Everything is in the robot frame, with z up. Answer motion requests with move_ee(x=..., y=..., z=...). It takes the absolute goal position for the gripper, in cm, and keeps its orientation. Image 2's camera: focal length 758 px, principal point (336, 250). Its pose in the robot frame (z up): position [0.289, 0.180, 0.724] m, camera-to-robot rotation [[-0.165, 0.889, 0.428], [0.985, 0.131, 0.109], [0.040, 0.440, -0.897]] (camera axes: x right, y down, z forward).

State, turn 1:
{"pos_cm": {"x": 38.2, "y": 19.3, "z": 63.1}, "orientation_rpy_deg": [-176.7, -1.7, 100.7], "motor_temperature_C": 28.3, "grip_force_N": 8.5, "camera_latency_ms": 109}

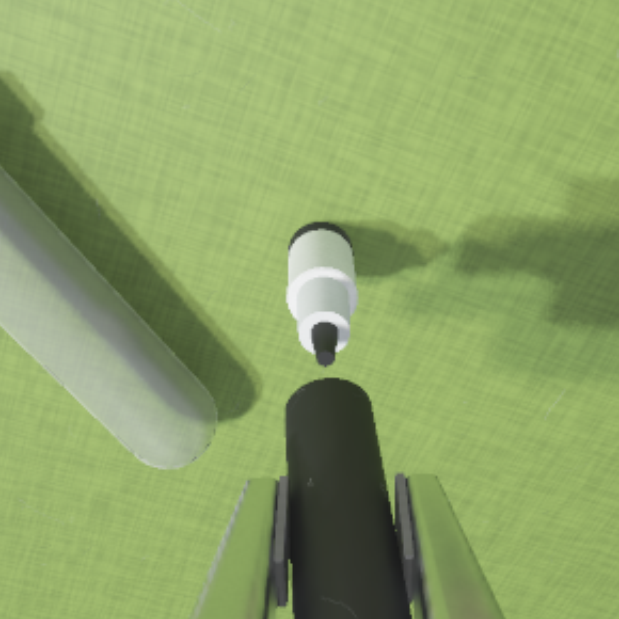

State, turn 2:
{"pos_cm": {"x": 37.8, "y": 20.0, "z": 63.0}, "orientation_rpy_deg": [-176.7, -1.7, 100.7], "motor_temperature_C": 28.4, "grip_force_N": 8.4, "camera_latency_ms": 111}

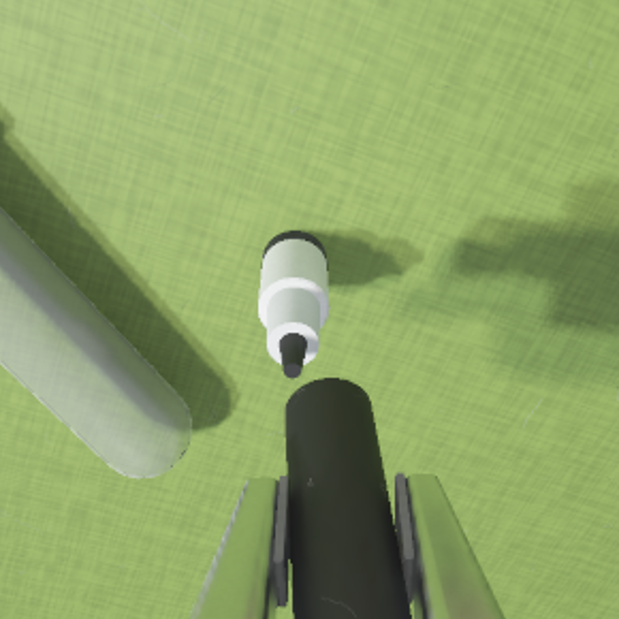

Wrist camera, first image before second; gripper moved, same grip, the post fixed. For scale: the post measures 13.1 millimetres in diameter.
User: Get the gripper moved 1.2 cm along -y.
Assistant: move_ee(x=37.8, y=18.8, z=63.0)
